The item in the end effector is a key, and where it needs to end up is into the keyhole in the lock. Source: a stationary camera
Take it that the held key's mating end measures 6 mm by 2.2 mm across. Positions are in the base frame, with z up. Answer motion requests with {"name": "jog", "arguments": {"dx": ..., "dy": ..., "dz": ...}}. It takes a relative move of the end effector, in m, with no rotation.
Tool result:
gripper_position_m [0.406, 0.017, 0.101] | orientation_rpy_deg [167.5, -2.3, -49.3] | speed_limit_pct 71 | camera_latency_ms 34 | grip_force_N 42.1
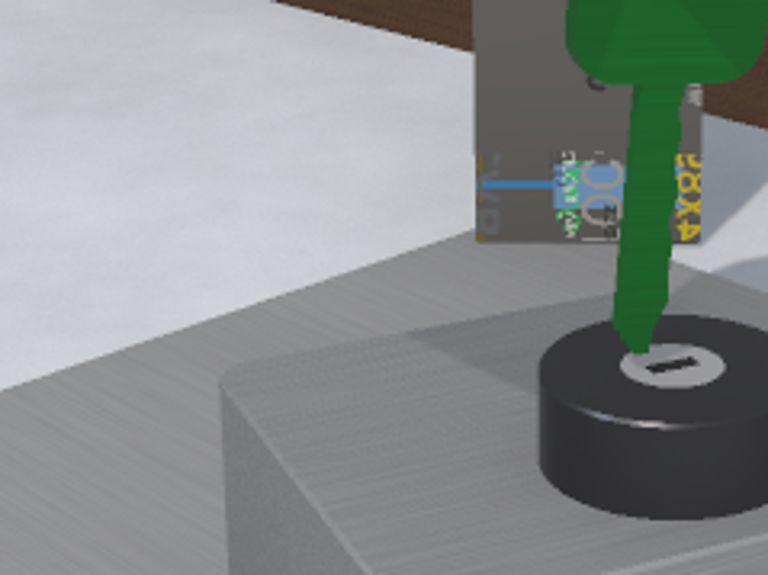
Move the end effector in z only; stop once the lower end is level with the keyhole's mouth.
{"name": "jog", "arguments": {"dx": 0.000, "dy": 0.000, "dz": -0.002}}
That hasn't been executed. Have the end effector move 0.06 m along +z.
{"name": "jog", "arguments": {"dx": 0.000, "dy": 0.000, "dz": 0.060}}
